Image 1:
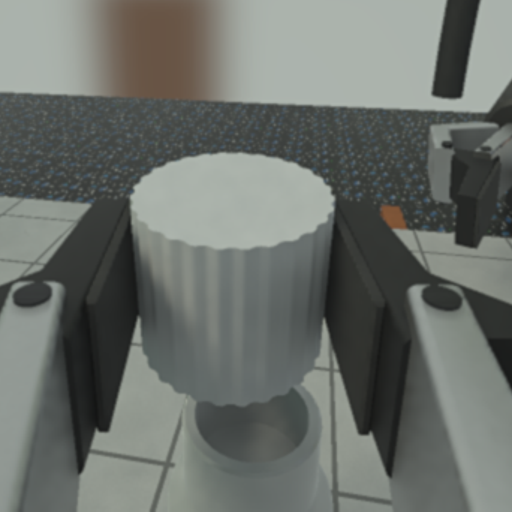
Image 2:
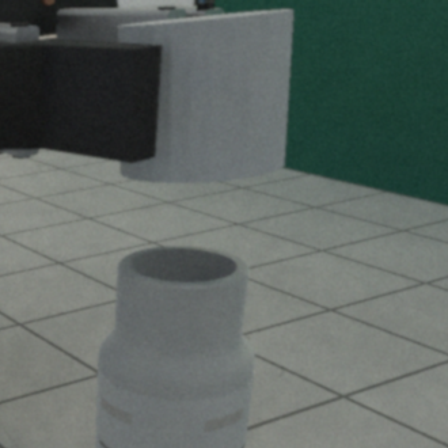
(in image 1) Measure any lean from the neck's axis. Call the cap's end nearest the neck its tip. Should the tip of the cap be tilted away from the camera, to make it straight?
No
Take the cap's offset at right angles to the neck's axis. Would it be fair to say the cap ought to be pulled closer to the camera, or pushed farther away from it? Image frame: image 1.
pushed
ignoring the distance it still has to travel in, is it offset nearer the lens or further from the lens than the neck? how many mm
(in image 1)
nearer the lens, 1.1 mm
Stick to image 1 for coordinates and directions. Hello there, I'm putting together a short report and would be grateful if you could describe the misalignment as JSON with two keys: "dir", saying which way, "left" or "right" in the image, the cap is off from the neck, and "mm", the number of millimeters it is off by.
{"dir": "left", "mm": 4.6}
